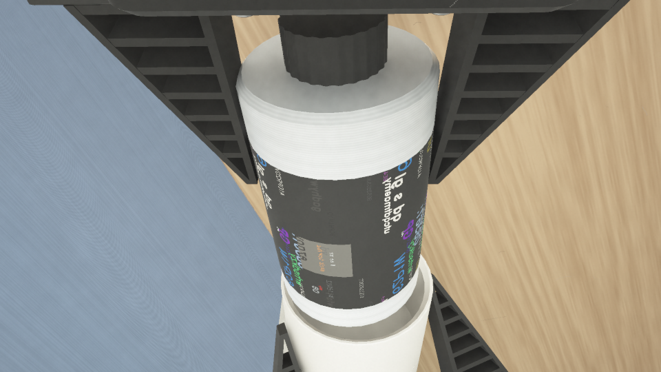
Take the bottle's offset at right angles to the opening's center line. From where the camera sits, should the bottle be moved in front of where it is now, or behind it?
behind
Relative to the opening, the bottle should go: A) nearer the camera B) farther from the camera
B
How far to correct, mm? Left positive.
-3 mm
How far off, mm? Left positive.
3 mm
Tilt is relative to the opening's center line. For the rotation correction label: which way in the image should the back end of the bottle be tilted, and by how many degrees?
Right, 3.0°
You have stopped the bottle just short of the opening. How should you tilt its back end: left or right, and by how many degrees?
Right, 3.0°
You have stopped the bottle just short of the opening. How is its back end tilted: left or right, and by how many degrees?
Left, 3.0°
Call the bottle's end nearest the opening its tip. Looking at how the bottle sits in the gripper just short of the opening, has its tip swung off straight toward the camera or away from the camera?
Its tip has swung 4.6° away from the camera.
